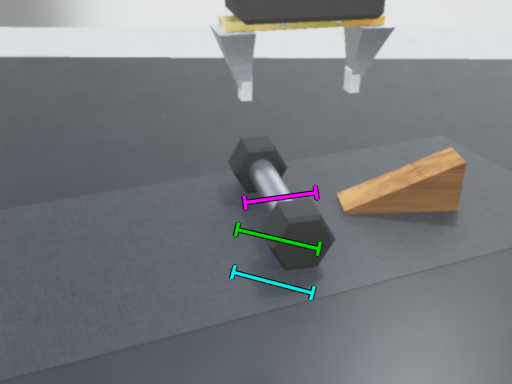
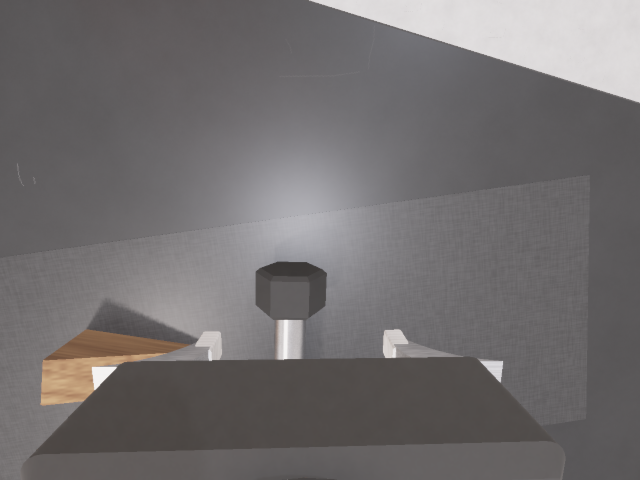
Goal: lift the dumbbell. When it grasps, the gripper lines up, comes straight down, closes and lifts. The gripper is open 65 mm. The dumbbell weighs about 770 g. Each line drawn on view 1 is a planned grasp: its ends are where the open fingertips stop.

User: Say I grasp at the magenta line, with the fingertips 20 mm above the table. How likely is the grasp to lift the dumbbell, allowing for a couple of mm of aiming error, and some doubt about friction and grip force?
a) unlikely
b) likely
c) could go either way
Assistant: b
